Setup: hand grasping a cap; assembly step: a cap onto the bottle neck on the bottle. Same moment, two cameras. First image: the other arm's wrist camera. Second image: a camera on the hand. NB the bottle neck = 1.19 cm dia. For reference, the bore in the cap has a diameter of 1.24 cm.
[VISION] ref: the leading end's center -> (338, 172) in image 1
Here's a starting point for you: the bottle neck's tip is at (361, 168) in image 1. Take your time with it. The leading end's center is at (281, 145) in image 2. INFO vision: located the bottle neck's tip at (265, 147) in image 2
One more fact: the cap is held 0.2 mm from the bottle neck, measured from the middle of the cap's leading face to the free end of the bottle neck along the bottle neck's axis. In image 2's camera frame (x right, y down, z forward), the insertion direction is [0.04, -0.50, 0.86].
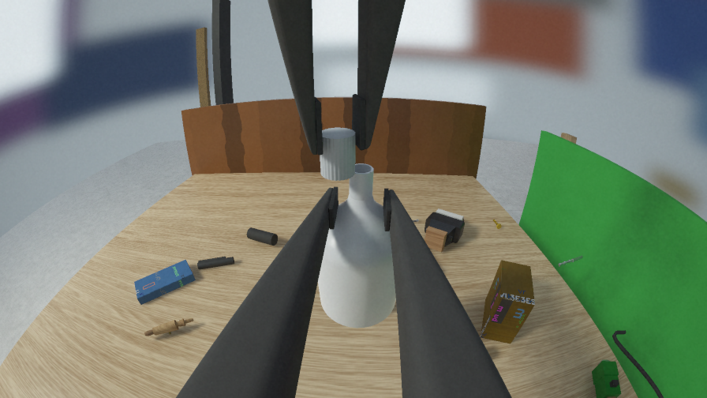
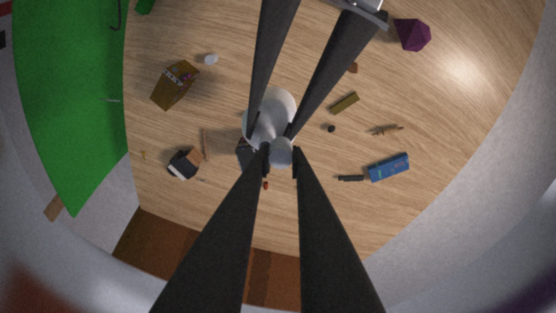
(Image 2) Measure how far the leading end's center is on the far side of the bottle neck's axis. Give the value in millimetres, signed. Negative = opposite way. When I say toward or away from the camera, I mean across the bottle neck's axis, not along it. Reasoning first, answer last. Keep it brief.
Image 2: leading end at (281, 145), bottle neck at (265, 147)
Image 1: leading end at (338, 172), bottle neck at (361, 168)
Let g be the gap along the axis, d the offset away from image 2's camera, and s the offset to the right in image 2
s ≈ 11.7 mm
In image 2 it looks -3.1 mm out along the axis: 0.47 g + 0.88 d - 0.07 s = -3.1
In image 1 it looks -2.1 mm out along the axis: 0.9 g + 0.43 d - 0.09 s = -2.1
Solving: g = 0.1 mm, d = -2.6 mm
=> -2.6
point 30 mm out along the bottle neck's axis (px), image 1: (362, 107)
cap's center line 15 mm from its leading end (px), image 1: (337, 142)
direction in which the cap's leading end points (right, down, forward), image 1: [-0.01, 0.84, 0.54]
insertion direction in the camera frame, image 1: [-0.01, 0.84, 0.54]
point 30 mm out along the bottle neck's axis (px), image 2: (260, 169)
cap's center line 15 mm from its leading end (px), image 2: (280, 156)
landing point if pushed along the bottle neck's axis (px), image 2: (281, 145)
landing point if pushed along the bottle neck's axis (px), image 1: (338, 172)
